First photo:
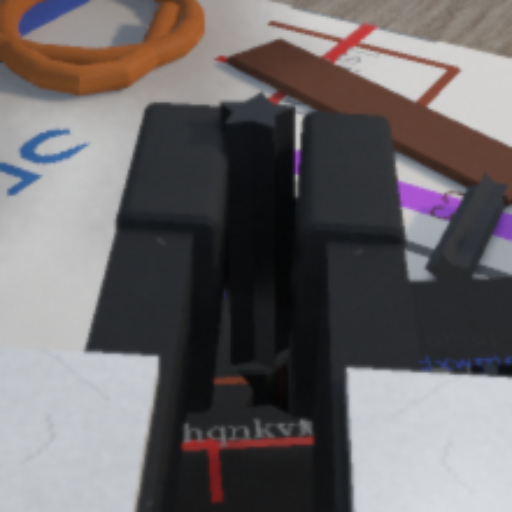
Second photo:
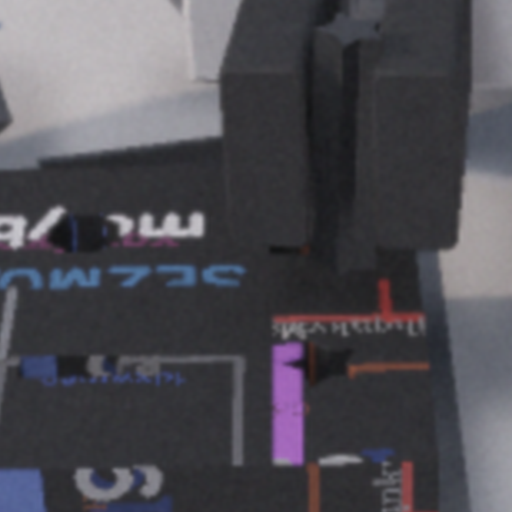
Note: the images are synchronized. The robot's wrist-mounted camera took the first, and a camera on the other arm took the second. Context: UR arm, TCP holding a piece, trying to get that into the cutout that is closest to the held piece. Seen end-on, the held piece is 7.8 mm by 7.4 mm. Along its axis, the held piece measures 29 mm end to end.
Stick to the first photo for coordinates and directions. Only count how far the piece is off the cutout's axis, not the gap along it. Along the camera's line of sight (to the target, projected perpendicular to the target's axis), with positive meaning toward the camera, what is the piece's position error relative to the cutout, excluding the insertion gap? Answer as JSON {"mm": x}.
{"mm": 6}

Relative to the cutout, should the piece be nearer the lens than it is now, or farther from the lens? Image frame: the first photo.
Farther

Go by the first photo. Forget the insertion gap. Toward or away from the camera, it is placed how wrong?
Too much toward the camera

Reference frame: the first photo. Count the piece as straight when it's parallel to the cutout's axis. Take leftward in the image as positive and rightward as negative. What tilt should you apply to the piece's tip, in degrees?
2°

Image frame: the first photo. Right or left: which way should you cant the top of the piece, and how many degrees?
Right, 2 degrees

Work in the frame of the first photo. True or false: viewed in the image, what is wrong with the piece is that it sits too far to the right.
False
